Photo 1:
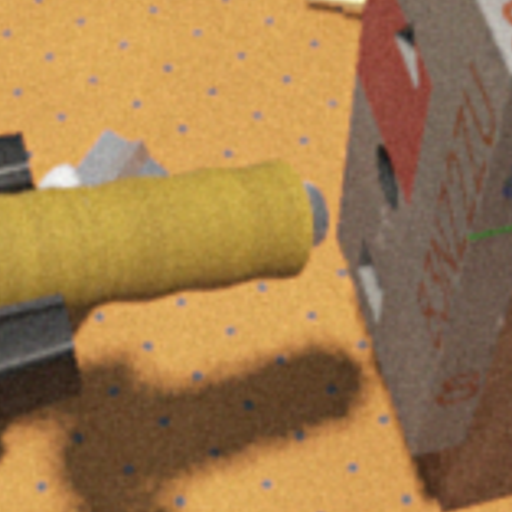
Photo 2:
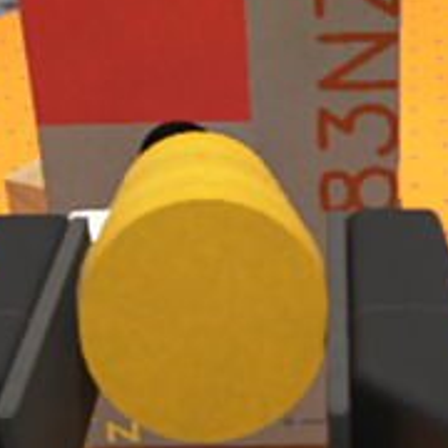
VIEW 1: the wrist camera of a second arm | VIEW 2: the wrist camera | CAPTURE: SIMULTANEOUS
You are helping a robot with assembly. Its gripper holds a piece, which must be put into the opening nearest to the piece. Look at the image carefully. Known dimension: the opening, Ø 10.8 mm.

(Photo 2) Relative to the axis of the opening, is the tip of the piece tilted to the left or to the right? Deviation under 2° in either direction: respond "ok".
ok
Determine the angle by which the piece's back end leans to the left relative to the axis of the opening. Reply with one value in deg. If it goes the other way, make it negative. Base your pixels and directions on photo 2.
-1
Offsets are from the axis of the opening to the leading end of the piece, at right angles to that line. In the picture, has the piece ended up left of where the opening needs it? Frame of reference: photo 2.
No
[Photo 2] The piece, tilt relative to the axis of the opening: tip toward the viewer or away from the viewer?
away
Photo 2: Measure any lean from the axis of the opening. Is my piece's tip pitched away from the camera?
Yes.
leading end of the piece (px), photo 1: (312, 214)
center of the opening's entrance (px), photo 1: (387, 176)
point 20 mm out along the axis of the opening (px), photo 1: (267, 203)
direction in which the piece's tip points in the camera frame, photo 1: [0.86, -0.13, 0.49]
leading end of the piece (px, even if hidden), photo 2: (198, 208)
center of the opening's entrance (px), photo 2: (180, 158)
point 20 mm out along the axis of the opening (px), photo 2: (161, 232)
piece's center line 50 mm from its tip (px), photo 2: (203, 289)
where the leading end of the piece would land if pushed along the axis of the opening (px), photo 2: (208, 159)
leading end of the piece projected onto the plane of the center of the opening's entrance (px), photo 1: (394, 196)
